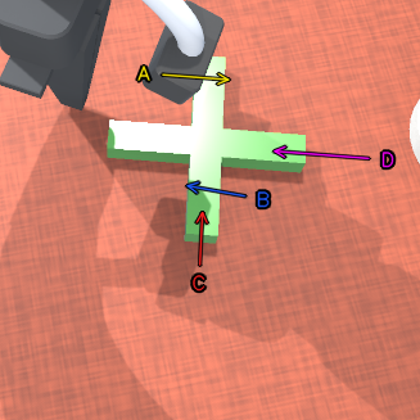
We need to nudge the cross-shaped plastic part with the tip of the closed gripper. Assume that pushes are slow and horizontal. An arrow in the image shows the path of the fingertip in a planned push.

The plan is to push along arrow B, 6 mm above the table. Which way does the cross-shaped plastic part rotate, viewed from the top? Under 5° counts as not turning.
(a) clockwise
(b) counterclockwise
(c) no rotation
a
